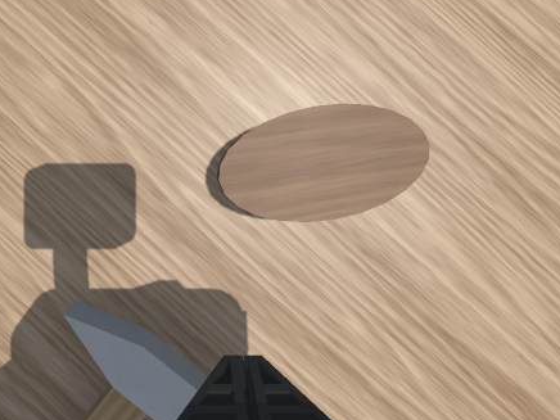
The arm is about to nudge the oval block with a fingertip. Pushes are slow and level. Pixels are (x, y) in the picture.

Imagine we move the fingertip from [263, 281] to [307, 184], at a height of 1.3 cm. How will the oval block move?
It slides along with almost no turn.
